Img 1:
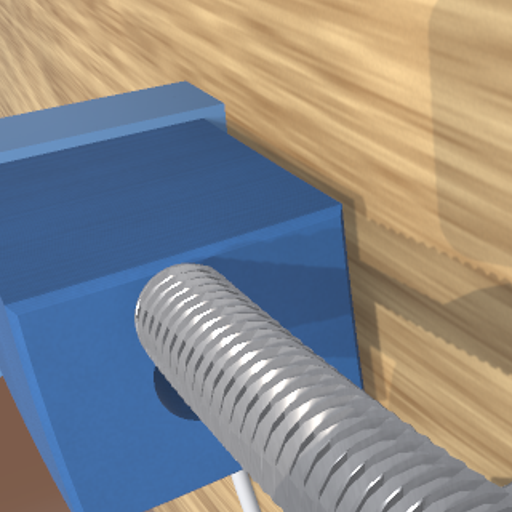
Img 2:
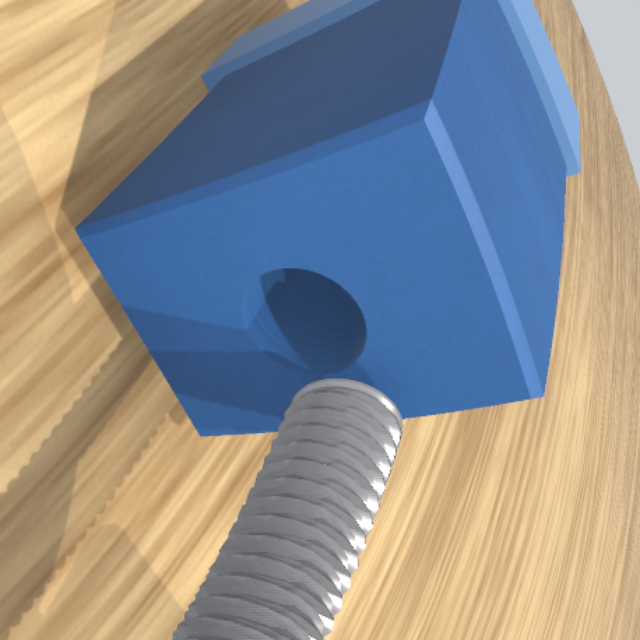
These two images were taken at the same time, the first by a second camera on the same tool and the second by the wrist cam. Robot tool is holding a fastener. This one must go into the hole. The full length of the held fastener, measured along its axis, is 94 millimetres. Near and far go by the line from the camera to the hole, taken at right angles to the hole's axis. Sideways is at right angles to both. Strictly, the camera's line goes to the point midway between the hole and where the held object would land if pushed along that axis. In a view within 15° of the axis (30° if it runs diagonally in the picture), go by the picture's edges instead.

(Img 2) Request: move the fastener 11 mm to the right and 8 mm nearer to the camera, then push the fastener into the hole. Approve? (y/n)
No. That move goes the wrong way. Tilt the fastener's tail end 4 degrees to the left, pivoting on its tip. Shift the fastener 11 mm to the left and 8 mm nearer to the camera. Then guide it straight in.
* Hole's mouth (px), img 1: (205, 370)
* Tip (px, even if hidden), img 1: (184, 314)
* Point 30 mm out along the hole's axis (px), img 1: (308, 475)
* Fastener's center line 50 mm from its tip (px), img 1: (374, 493)
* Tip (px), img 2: (346, 417)
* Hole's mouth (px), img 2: (302, 324)
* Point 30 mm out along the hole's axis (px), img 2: (194, 502)
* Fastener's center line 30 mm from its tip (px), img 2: (259, 620)
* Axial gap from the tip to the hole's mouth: 4 mm
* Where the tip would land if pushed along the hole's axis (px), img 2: (356, 395)
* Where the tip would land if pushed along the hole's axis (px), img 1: (173, 302)
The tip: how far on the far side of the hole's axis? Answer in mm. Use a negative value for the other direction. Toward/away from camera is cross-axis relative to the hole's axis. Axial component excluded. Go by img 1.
-13
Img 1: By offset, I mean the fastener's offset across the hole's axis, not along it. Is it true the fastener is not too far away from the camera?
Yes
